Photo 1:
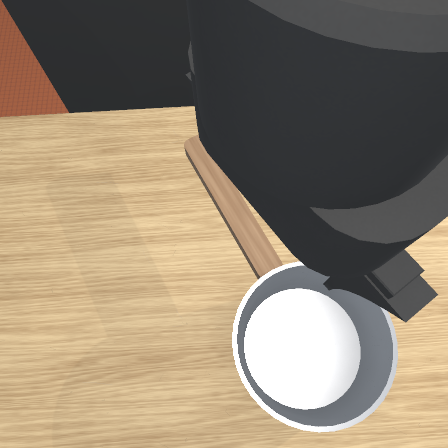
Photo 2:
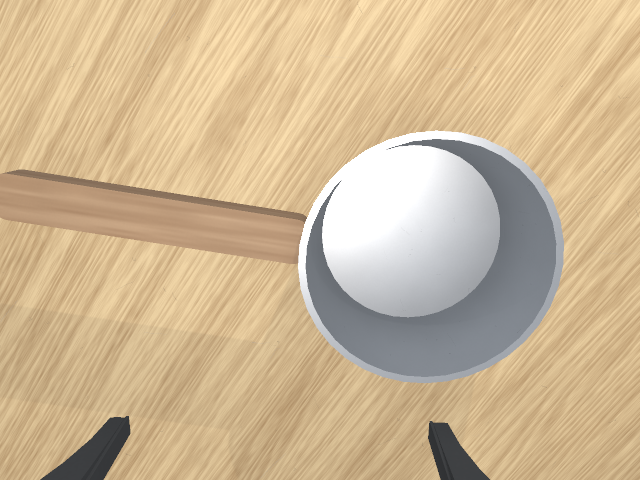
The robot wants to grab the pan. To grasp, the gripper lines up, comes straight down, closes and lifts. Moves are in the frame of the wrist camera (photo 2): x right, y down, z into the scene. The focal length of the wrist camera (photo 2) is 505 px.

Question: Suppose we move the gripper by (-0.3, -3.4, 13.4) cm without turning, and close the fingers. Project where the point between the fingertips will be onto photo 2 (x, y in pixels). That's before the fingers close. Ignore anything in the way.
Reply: (295, 261)

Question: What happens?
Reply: It's held firmly, and lifts cleanly.

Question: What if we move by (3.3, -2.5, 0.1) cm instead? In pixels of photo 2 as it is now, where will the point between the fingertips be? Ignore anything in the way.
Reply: (413, 324)

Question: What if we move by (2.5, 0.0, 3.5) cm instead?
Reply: (369, 385)

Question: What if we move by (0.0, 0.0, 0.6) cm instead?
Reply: (280, 418)
